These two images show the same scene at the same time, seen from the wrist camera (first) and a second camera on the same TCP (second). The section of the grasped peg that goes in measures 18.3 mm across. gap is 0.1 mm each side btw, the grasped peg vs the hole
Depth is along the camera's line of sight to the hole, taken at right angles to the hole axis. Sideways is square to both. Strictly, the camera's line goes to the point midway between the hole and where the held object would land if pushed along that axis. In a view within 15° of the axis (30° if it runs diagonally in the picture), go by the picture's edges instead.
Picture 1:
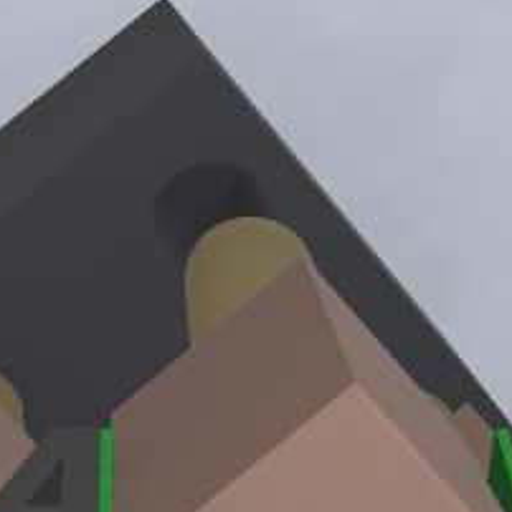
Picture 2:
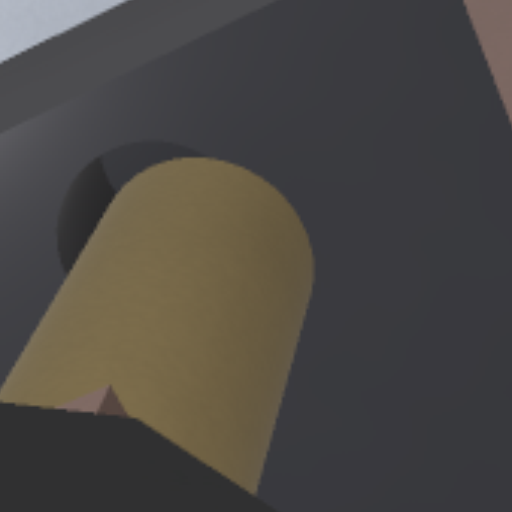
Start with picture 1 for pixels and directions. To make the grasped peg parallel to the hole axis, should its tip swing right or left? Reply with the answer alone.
Left

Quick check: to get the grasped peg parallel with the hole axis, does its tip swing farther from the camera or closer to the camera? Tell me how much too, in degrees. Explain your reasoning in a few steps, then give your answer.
If it were straight, the grasped peg would be seen about 23° from end-on
It's seen about 16° from end-on
Its rear end leans 23 - 16 = 7° closer to the camera, so its tip points farther from the camera
Final answer: Closer, 7°

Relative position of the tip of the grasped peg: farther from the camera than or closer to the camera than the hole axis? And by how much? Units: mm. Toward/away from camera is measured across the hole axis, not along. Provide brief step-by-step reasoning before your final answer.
Picture 1: tip at (249, 280), hole at (212, 221)
Picture 2: tip at (204, 260), hole at (156, 239)
Let g be the gap along the axis, d the offset away from picture 1's camera, and s the offset to the right in picture 1
s ≈ 1.2 mm
In picture 1 it looks 9.6 mm out along the axis: 0.35 g + 0.94 d - 0.01 s = 9.6
In picture 2 it looks 0.4 mm out along the axis: 0.33 g - 0.47 d - 0.82 s = 0.4
Solving: g = 12.3 mm, d = 5.7 mm
Final answer: Farther, 5.7 mm

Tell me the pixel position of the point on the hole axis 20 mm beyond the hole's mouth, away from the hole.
(234, 269)

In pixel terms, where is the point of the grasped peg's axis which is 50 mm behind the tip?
(283, 409)

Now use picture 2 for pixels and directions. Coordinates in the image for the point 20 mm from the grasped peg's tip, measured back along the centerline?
(156, 372)

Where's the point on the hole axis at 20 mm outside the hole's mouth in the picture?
(132, 320)

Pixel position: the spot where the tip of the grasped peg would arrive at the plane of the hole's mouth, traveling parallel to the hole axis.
(213, 215)

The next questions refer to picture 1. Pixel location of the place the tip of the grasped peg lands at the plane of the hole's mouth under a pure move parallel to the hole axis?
(235, 251)
